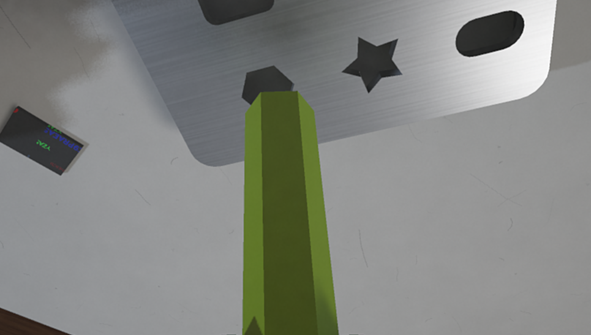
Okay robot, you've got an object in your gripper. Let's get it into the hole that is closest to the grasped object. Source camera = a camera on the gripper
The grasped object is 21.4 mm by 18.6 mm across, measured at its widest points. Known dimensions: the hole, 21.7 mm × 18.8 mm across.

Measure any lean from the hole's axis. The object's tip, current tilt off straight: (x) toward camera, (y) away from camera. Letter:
x
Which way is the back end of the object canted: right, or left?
It's canted right.
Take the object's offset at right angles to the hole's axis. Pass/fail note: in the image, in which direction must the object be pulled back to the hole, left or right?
Left
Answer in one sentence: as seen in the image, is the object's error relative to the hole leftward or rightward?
Its error is rightward.
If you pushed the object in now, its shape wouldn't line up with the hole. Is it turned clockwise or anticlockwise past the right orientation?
It's turned clockwise past it.
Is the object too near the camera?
Yes
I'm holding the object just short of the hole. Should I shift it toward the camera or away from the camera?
I should shift it away from the camera.
